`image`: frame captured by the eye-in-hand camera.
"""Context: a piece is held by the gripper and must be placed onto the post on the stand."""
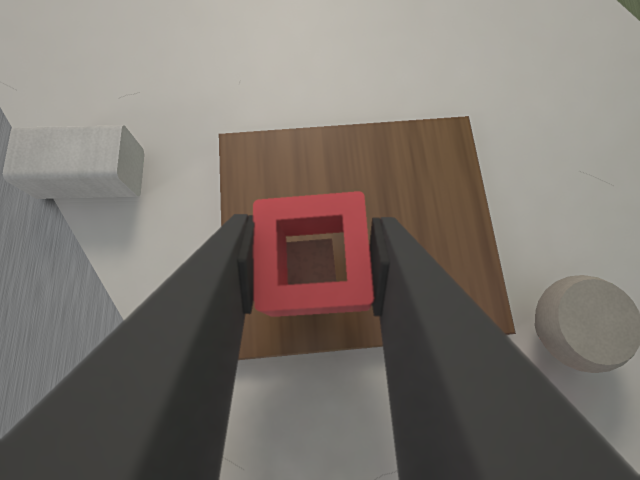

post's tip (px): (308, 265)
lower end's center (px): (316, 263)
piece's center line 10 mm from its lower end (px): (313, 255)
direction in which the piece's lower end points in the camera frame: [0.08, 0.26, 0.96]
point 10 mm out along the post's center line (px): (307, 257)
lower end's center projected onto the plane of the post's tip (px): (316, 264)

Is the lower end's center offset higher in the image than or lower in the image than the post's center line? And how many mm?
higher, 0.4 mm

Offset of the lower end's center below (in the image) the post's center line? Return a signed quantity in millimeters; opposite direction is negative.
-0.4

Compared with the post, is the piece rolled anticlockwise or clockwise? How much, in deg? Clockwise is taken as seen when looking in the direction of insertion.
clockwise, 2°

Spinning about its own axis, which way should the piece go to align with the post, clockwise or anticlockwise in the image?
It should go anticlockwise.

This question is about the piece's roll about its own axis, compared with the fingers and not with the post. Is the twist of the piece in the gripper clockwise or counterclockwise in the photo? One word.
counterclockwise

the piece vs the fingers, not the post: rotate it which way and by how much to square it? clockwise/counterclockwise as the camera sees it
clockwise, 4°

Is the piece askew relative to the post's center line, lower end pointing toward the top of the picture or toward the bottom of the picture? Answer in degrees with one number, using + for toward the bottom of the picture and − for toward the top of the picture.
-1
